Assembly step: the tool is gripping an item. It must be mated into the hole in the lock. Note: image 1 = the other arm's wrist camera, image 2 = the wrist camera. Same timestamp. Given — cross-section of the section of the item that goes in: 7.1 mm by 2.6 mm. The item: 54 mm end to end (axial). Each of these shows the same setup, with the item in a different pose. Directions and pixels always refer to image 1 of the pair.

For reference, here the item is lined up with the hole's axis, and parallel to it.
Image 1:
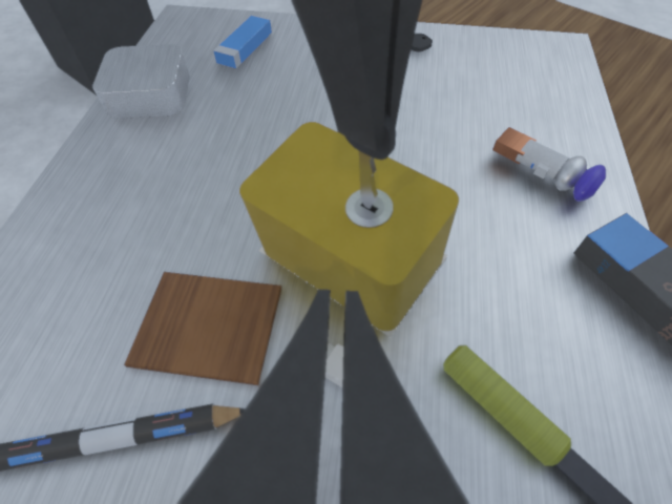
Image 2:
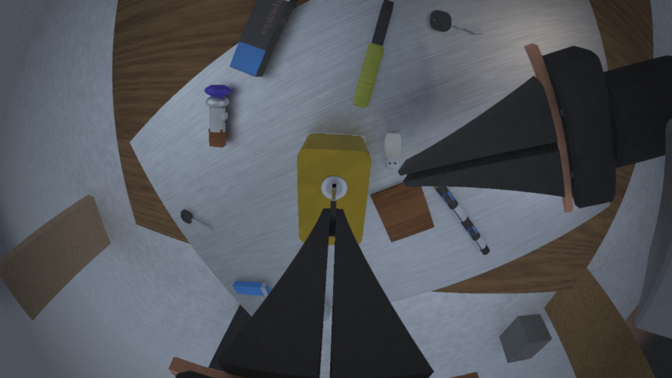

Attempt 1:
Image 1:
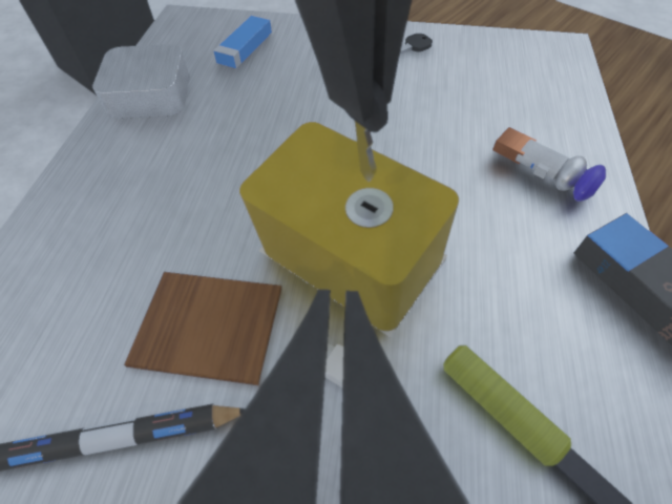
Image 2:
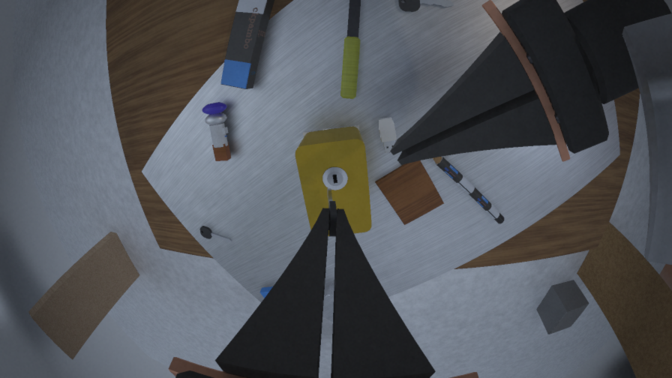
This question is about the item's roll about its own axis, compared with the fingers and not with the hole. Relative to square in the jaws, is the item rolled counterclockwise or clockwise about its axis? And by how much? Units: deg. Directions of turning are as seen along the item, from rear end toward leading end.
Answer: 0 degrees
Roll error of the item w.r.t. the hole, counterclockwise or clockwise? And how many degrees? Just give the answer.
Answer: 10 degrees clockwise
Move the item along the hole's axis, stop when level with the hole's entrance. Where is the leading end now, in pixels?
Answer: (369,195)

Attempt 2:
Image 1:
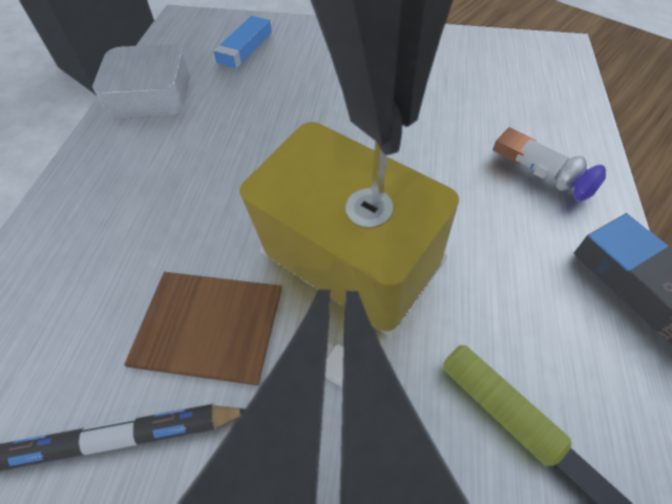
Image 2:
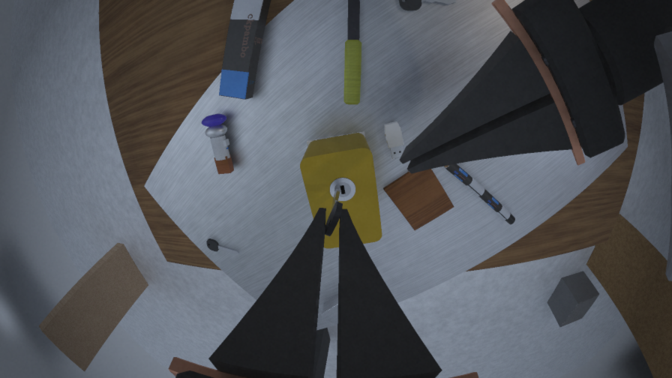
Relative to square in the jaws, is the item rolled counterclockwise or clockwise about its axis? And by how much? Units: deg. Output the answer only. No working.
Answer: 20 degrees clockwise
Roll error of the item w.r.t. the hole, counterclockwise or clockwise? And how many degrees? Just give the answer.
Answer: 33 degrees clockwise
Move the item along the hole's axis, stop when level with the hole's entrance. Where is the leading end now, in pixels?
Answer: (376,201)
